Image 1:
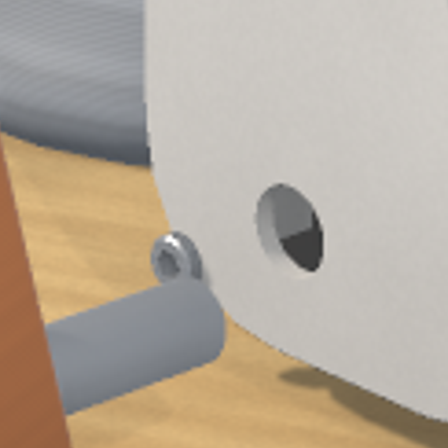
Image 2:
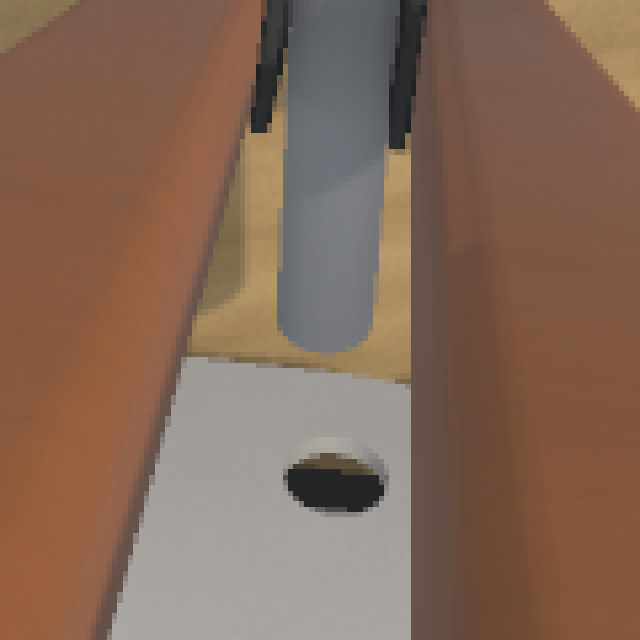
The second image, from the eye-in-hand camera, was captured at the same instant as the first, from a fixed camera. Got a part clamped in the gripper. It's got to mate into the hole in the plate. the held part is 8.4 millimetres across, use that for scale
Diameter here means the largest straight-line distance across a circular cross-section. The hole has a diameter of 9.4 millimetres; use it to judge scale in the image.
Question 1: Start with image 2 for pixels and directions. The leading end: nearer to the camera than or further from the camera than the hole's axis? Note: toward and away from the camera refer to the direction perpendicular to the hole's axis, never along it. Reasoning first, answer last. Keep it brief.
Image 2: leading end at (324, 323), hole at (335, 475)
Image 1: leading end at (198, 319), hole at (289, 231)
Let g be the gap along the axis, d the offset away from image 2's camera, and s the offset to the right in image 2
s ≈ -2.7 mm
In image 2 it looks 12.5 mm out along the axis: 0.7 g + 0.72 d + 0.01 s = 12.5
In image 1 it looks 4.6 mm across the axis (down is positive): 0.84 d - 0.54 s = 4.6
Solving: g = 14.0 mm, d = 3.7 mm
Answer: further
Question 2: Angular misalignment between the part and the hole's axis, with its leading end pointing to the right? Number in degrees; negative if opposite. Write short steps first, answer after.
Leading end at (324, 323)
30 mm back along its center line: (342, 45)
If it were straight, that would be at (359, 36)
The difference has a component of 16.2 px to the left
At about 12.69 px/mm, that's 16.2 / 12.69 = 1.3 mm
Its tail end leans asin(1.3 / 30) = 2° that way, so its leading end points to the right
Answer: 2
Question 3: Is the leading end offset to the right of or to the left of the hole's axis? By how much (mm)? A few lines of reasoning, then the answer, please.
Leading end at (324, 323), hole at (335, 475)
Gap along the axis ≈ 14.1 mm
Pushed straight in, it lands at (310, 440)
Its miss has a component of 29.9 px to the left
Scale that way ≈ 11.12 px/mm
Offset = 29.9 / 11.12 = 2.7 mm
Answer: left, 2.7 mm
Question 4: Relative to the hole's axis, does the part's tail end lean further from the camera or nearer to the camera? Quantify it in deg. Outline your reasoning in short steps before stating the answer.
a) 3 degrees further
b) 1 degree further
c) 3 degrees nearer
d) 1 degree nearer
Leading end at (324, 323)
30 mm back along its center line: (342, 45)
If it were straight, that would be at (359, 36)
The difference has a component of 10.3 px nearer to the camera
At about 7.0 px/mm, that's 10.3 / 7.0 = 1.5 mm
Its tail end leans asin(1.5 / 30) = 3° that way, so its leading end points further from the camera
Answer: c
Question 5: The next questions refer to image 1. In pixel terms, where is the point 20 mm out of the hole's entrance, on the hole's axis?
(131, 290)
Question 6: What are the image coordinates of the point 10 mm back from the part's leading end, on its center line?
(120, 347)
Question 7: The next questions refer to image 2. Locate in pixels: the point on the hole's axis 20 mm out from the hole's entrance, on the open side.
(358, 304)
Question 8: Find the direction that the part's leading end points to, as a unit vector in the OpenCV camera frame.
[-0.05, 0.83, 0.55]
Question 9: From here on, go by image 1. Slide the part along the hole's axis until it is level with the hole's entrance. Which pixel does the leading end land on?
(307, 276)
